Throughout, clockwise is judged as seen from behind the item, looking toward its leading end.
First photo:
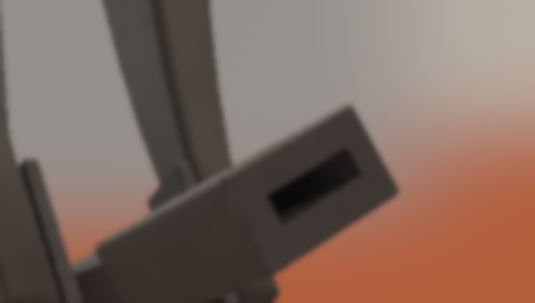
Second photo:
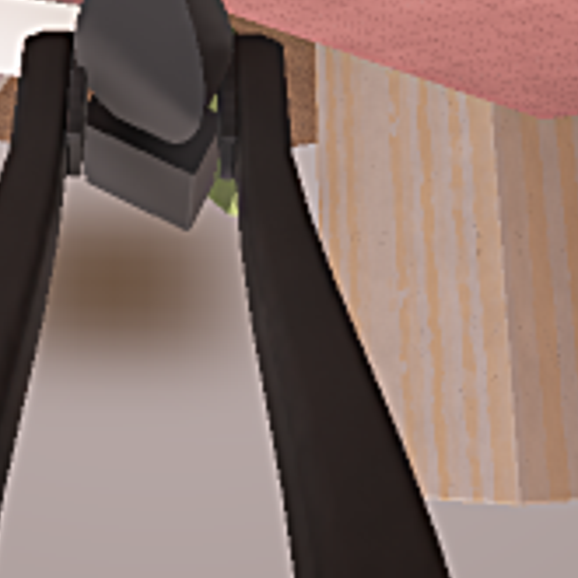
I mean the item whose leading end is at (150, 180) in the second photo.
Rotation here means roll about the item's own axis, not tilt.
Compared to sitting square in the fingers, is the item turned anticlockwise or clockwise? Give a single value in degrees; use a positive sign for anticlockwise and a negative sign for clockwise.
-26
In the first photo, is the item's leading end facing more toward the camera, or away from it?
Toward
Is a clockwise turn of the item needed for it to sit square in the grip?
No
